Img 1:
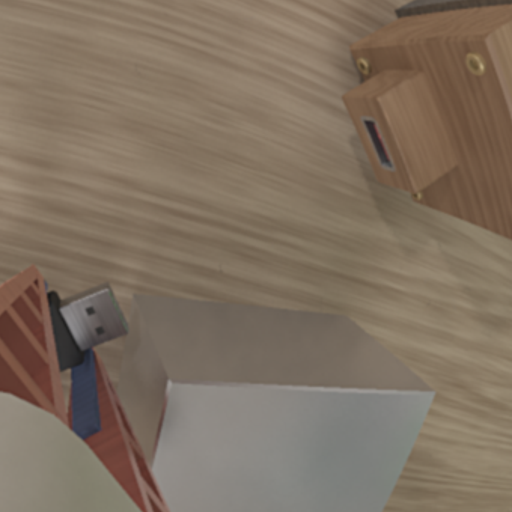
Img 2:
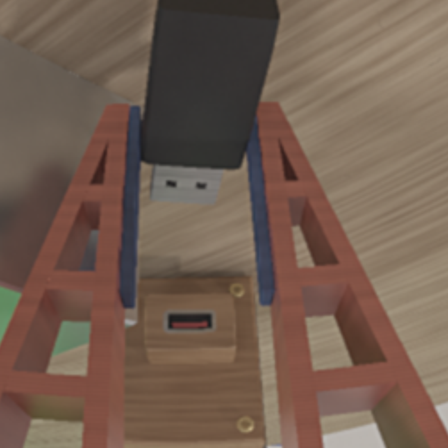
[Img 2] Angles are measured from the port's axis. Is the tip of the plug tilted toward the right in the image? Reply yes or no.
no
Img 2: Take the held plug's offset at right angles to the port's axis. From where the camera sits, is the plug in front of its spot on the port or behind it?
in front
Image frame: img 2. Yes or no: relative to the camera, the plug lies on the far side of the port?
No
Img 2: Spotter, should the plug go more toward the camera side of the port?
No
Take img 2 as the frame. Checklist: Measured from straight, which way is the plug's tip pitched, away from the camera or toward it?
The tip is pitched 6.6° toward the camera.
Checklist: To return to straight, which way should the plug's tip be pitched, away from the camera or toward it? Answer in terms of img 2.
The tip should be pitched 6.6° away from the camera.
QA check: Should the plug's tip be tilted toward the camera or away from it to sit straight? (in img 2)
The tip should be tilted 6.6° away from the camera.
